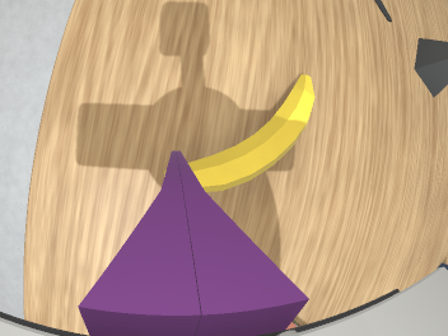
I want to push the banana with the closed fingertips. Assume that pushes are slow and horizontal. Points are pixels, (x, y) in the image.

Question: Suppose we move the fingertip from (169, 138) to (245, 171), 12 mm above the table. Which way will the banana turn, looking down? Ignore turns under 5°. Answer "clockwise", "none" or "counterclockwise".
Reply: counterclockwise
